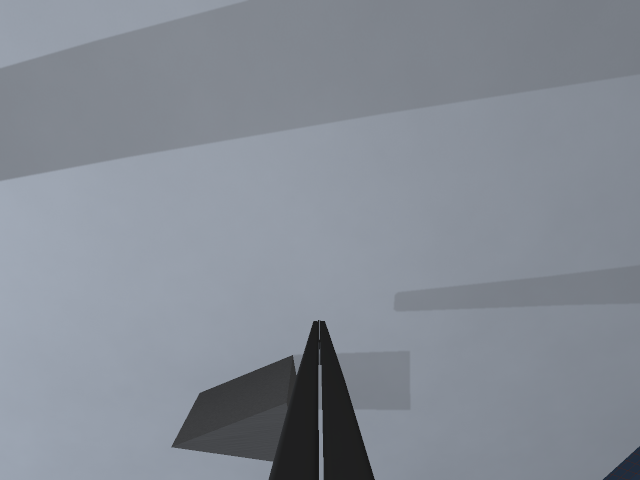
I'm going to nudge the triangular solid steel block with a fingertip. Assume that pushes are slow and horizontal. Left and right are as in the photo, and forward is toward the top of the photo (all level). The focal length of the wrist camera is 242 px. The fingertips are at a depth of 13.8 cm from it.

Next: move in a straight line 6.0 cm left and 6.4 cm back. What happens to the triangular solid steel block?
It slides, and turns counterclockwise by about 10° (seen from above).
